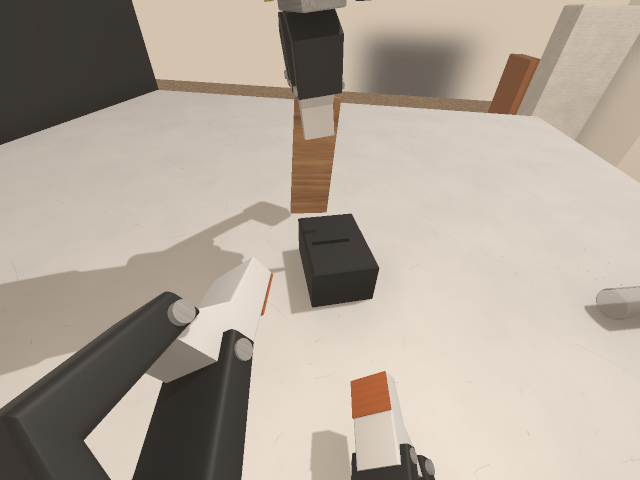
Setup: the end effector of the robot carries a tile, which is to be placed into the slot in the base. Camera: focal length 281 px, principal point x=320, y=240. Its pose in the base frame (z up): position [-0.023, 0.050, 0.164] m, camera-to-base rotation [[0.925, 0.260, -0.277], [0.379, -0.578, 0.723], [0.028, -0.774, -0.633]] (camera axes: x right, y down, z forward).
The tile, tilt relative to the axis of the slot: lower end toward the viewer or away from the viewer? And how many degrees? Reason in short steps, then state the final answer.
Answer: If it were straight, the tile would be seen about 56° from end-on
It's seen about 57° from end-on
Its back end leans 57 - 56 = 1° away from the viewer, so its lower end points toward the viewer
Final answer: toward, 1°
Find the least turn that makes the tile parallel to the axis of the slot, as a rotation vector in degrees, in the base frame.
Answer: [2, -3, 0]
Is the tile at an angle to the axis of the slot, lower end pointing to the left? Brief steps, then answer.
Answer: Lower end at x=308, y=212
50 mm back along its center line: x=314, y=143
If it were straight, that would be at x=308, y=143
The difference has a component of 5.4 px to the right
At about 1.64 px/mm, that's 5.4 / 1.64 = 3.3 mm
Its back end leans asin(3.3 / 50) = 4° that way, so its lower end points to the left
Final answer: yes
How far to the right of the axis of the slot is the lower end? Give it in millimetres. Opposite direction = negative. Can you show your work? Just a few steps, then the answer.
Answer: Lower end at x=308, y=212, slot at x=330, y=241
Gap along the axis ≈ 17.0 mm
Pushed straight in, it lands at x=308, y=230
Its miss has a component of 22.5 px to the left
Scale that way ≈ 1.34 px/mm
Offset = 22.5 / 1.34 = 16.8 mm
Final answer: -16.8
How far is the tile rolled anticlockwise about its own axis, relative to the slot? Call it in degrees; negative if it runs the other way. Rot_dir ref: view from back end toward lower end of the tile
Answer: 0
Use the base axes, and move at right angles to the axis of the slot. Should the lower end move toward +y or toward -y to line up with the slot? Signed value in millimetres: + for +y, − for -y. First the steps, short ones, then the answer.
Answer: Move to the right ≈ 16.8 mm, along [0.93, 0.36, 0.00]
Move away from the viewer ≈ -11.9 mm, along [-0.36, 0.93, 0.00]
y: 16.8 × 0.36 + -11.9 × 0.93 = -5.0 mm
Final answer: -5.0
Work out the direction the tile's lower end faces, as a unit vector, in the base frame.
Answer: [-0.05, -0.04, -1.00]
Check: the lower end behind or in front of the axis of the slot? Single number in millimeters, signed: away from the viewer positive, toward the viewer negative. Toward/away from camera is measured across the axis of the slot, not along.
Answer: 11.9
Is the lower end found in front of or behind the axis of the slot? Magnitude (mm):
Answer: behind, 11.9 mm
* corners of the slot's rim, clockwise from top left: x=311, y=242, x=348, y=238, x=349, y=241, x=312, y=245
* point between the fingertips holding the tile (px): x=316, y=131
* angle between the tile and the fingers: 12°
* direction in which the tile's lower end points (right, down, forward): [-0.09, 0.78, 0.62]
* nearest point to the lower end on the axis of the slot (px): x=332, y=222
